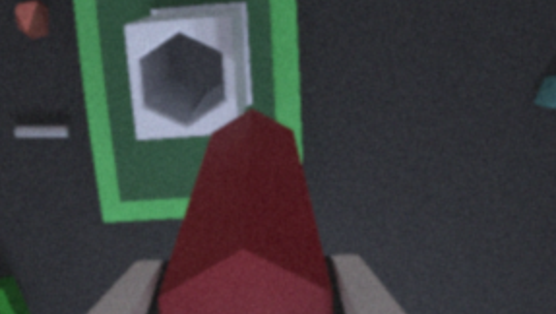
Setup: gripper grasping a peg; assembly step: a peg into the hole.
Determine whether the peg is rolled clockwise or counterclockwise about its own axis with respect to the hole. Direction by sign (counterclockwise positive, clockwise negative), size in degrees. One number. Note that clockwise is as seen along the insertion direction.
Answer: -2
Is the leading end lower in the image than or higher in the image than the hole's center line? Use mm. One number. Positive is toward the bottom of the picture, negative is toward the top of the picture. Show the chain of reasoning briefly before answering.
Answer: Leading end at x=253, y=153, hole at x=181, y=79
Gap along the axis ≈ 22.0 mm
Pushed straight in, it lands at x=255, y=137
Its miss has a component of 59.2 px toward the bottom of the picture
Scale that way ≈ 2.72 px/mm
Offset = 59.2 / 2.72 = 21.8 mm
So: 21.8
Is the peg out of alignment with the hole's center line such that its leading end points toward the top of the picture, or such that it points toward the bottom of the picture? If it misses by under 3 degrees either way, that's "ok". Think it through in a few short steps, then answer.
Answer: Leading end at x=253, y=153
50 mm back along its center line: x=251, y=201
If it were straight, that would be at x=245, y=208
The difference has a component of 6.6 px toward the top of the picture
At about 3.68 px/mm, that's 6.6 / 3.68 = 1.8 mm
Its rear end leans asin(1.8 / 50) = 2° that way, so its leading end points toward the bottom of the picture
So: ok
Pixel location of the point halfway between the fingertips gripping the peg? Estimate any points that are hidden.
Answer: x=248, y=285
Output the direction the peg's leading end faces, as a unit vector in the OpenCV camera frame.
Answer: [-0.03, -0.43, 0.90]
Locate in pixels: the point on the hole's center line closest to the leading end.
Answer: x=171, y=90
